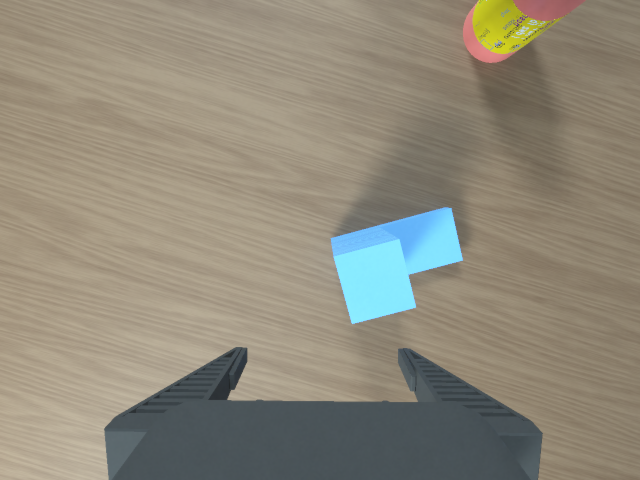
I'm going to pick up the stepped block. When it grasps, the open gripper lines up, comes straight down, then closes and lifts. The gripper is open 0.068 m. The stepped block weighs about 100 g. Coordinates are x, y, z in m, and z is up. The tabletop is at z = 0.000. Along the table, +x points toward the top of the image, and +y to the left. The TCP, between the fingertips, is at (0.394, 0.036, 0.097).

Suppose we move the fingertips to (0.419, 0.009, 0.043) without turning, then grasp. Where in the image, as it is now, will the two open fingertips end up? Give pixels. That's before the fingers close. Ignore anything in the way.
(311, 273) and (425, 274)

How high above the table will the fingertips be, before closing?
0.043 m

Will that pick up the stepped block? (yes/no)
yes

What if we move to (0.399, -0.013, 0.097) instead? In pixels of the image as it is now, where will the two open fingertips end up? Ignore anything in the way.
(356, 344) and (507, 345)

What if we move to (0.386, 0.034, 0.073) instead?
(262, 346) and (391, 348)

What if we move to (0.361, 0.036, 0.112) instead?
(242, 444) and (403, 446)

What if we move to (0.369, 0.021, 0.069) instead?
(287, 373) and (412, 374)

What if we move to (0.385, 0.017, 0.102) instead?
(288, 379) and (442, 380)

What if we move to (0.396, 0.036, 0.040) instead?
(267, 307) and (377, 308)

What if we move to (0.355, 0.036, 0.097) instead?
(250, 432) and (395, 433)
